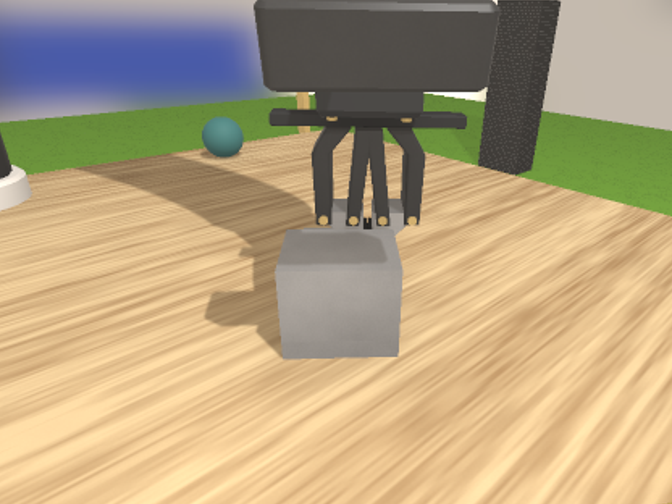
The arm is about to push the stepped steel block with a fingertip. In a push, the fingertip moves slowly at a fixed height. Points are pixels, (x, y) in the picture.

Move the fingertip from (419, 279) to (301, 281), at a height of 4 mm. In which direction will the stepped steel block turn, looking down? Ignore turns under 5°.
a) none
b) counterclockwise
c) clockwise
b
